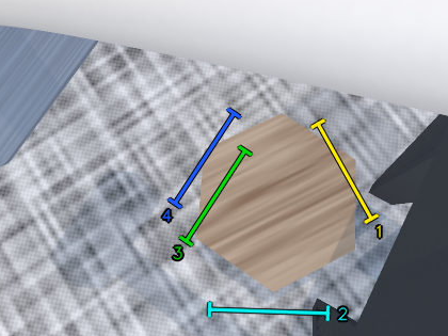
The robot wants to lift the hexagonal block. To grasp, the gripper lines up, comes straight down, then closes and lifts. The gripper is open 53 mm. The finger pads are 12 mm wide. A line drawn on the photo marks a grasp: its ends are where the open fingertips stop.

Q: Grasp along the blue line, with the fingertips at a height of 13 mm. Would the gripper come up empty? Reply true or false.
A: true
